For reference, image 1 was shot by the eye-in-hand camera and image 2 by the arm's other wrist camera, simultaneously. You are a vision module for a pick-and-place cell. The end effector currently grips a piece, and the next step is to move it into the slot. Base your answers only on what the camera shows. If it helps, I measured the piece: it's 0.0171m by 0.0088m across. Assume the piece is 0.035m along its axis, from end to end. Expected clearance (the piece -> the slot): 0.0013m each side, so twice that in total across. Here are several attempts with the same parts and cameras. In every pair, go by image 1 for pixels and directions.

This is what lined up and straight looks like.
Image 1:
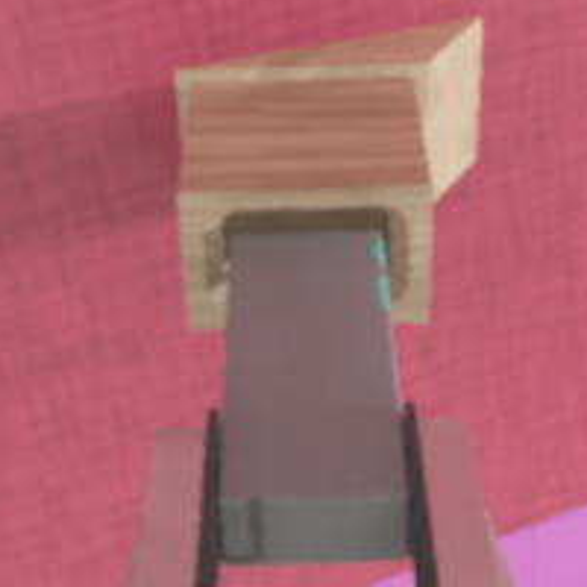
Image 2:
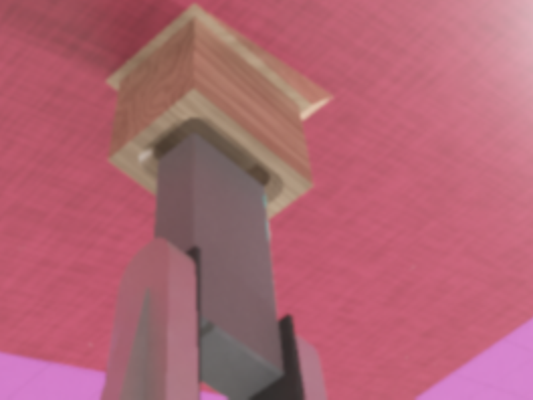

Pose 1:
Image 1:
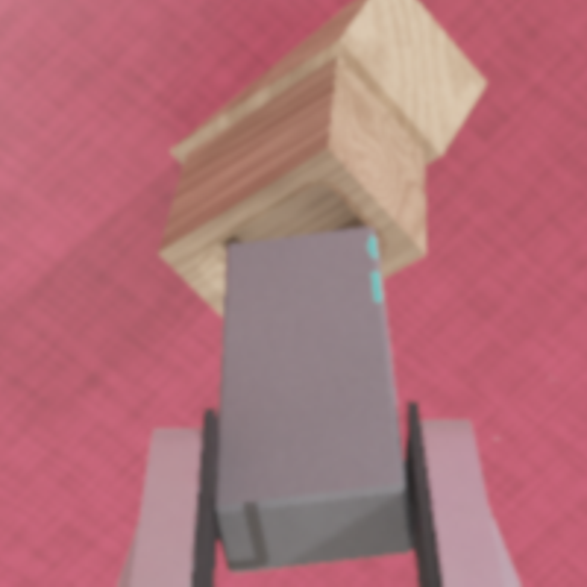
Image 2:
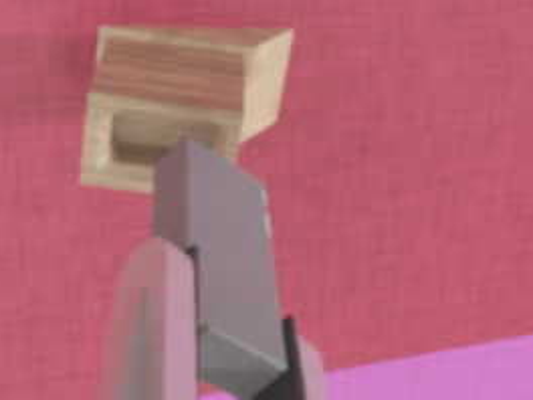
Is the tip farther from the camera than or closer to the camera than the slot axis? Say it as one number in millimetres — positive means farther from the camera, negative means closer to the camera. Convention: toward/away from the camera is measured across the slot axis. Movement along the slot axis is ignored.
-10.8
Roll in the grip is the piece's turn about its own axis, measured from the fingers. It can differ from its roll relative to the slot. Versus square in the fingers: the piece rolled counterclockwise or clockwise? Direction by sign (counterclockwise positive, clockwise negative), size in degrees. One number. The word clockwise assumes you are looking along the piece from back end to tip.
6.5
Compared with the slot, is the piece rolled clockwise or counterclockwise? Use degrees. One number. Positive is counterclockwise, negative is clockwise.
-31.0
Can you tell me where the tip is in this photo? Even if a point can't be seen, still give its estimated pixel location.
(305, 263)
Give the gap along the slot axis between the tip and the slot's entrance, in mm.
13.9

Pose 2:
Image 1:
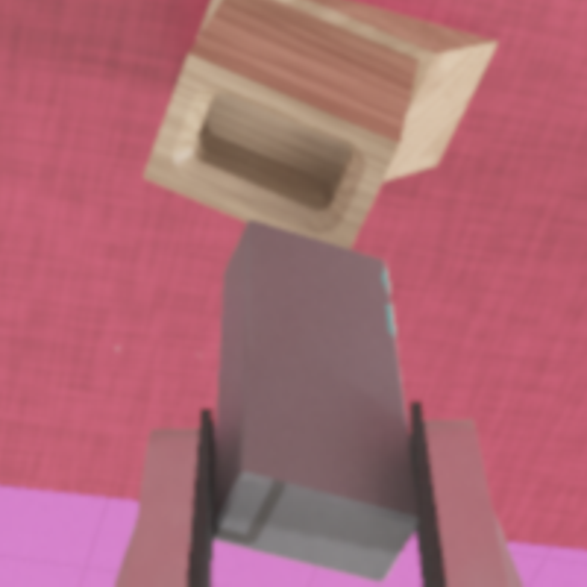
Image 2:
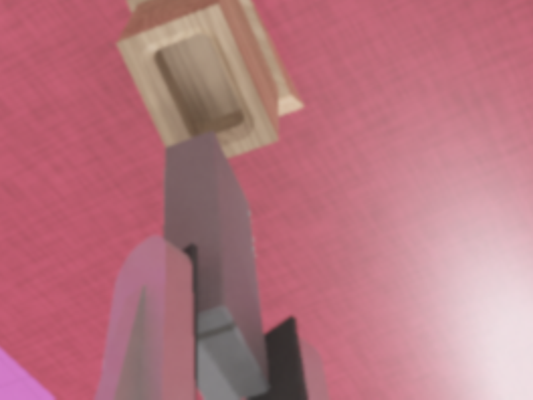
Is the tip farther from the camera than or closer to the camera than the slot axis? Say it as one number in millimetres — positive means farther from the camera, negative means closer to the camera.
0.8
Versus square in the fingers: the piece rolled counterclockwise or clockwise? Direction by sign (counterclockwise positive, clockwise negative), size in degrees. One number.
-23.3
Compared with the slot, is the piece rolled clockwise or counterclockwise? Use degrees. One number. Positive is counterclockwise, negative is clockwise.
-2.0
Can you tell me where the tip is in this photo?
(304, 266)
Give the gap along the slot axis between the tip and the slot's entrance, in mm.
15.5

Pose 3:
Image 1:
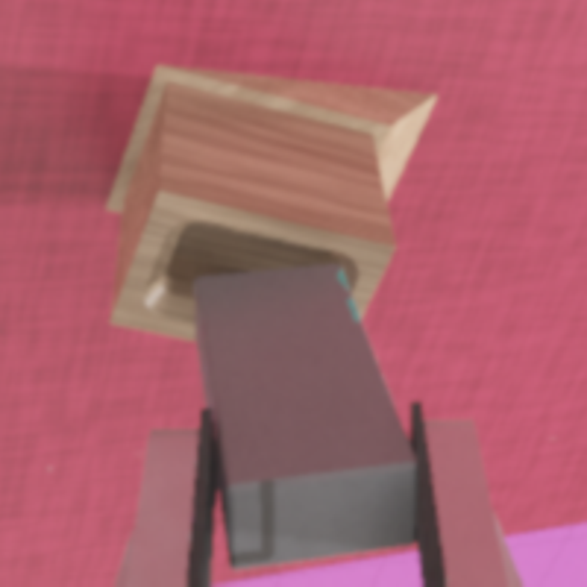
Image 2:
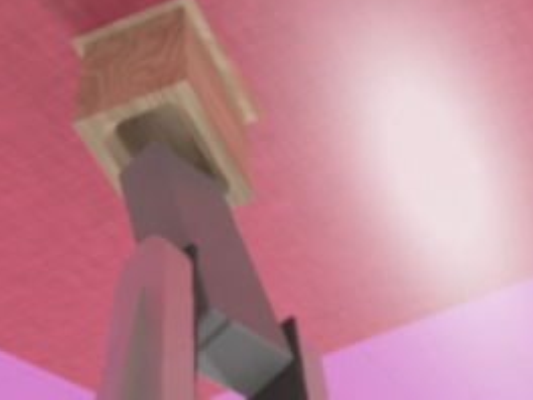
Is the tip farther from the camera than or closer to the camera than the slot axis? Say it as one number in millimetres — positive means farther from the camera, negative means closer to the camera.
1.1
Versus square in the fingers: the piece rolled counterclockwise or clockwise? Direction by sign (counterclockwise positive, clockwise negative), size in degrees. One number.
-1.3
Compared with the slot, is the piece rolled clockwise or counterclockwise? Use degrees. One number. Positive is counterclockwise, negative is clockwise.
18.4
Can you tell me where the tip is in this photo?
(268, 302)
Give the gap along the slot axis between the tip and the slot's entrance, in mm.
1.8

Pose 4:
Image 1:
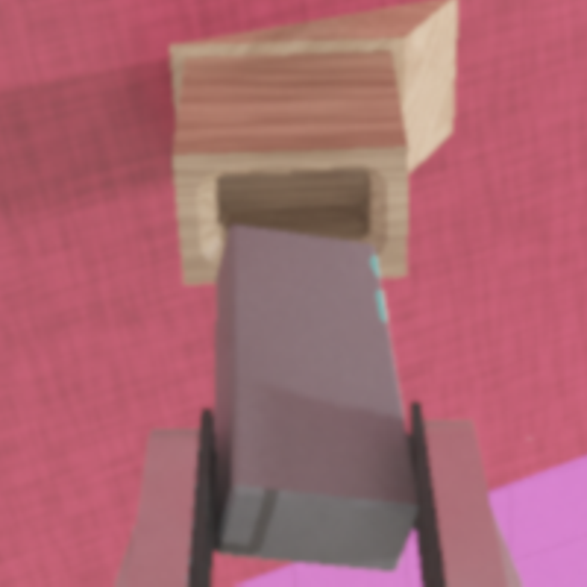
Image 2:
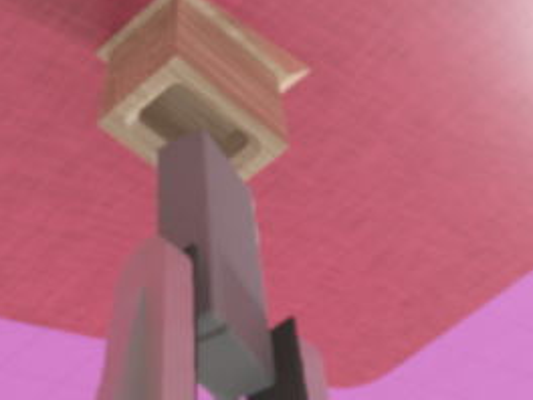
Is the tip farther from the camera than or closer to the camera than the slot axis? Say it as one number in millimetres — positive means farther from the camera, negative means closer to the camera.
-2.6
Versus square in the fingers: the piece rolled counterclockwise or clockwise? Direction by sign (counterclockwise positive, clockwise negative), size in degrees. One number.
-14.7
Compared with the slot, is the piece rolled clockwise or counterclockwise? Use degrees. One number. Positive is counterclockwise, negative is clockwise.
-14.7
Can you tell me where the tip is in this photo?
(294, 262)
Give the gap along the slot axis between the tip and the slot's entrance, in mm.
10.9
